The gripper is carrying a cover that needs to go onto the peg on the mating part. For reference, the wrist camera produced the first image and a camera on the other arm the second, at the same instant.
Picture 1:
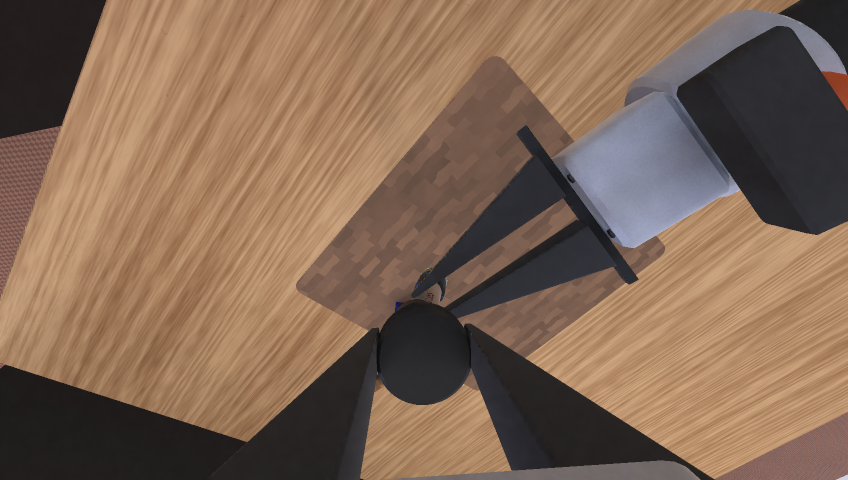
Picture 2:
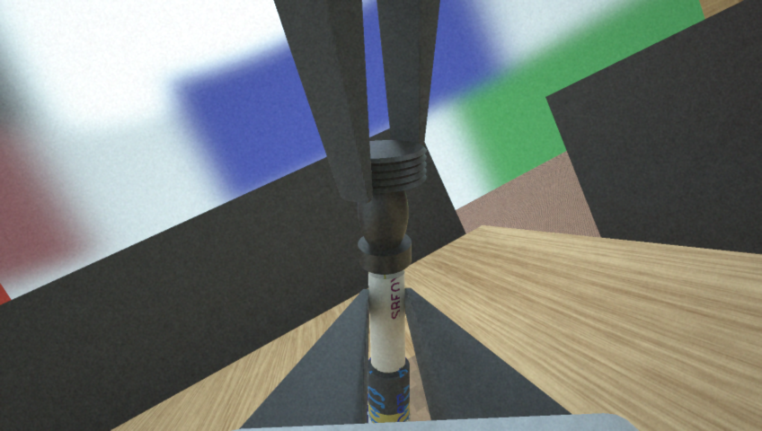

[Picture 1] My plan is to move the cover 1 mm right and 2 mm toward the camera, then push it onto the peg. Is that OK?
Not yet. Swing the cover's back end 9 deg left and 10 deg away from the camera, pivoting on its leading end. Then make that move, and slide it straight on.
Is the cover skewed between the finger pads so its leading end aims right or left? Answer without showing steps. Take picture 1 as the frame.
Left
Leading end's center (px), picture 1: (416, 321)
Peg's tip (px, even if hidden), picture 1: (419, 316)
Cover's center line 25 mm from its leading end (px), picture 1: (419, 334)
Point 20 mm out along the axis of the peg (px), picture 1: (415, 329)
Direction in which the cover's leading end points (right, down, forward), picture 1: [-0.09, -0.02, 1.00]
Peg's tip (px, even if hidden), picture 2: (386, 268)
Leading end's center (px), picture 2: (385, 259)
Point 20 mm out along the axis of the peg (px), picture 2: (385, 230)
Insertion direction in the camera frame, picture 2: [0.02, 0.98, 0.19]
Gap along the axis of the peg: 4 mm
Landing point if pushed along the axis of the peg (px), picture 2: (385, 266)
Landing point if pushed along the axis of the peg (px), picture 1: (417, 319)
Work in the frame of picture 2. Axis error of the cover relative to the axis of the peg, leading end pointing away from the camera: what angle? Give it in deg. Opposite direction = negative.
13
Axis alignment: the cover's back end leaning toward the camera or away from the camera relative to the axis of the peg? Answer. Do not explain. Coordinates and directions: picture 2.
Toward
